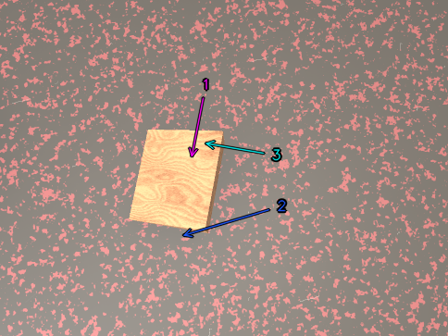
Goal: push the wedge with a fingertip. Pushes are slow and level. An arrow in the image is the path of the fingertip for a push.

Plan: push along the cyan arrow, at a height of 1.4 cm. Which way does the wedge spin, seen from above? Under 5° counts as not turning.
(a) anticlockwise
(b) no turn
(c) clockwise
a

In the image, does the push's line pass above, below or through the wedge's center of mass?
Above it

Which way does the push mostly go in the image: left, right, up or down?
left

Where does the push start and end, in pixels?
From [263, 153] to [206, 143]
